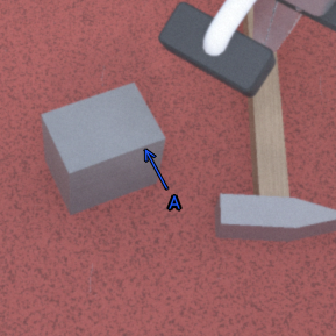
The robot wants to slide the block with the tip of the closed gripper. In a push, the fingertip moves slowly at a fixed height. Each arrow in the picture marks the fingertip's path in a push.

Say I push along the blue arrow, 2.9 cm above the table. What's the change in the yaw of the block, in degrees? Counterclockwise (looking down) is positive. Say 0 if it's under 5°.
30
